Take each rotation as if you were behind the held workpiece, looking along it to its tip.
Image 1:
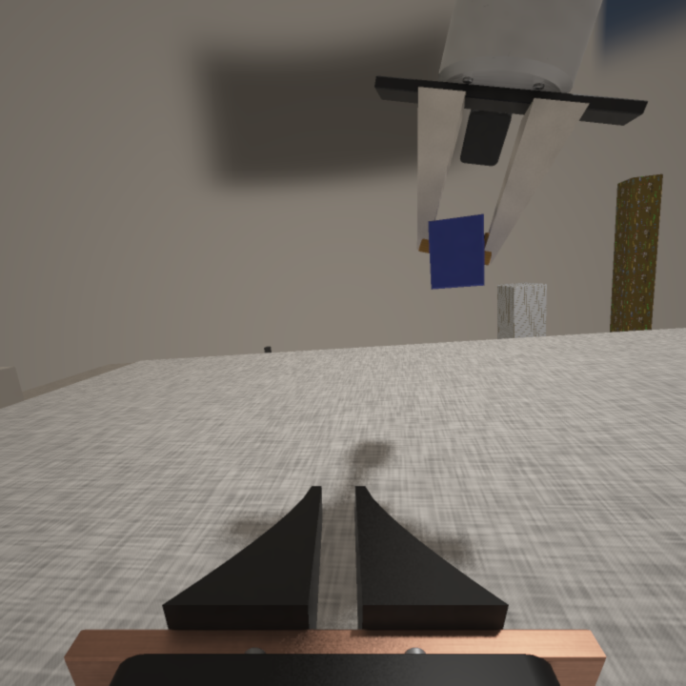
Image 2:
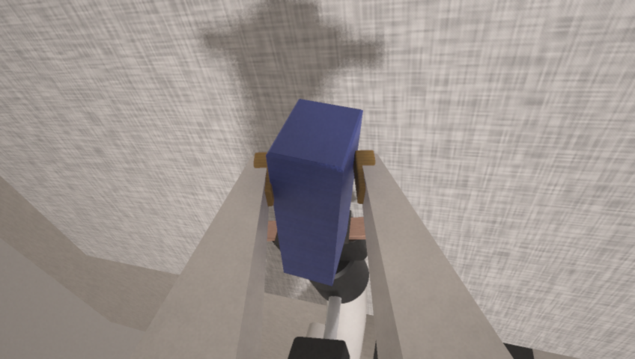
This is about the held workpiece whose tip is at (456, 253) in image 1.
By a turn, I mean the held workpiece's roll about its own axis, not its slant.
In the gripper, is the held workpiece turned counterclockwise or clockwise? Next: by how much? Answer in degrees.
Clockwise, 17°
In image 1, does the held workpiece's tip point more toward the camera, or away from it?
Toward
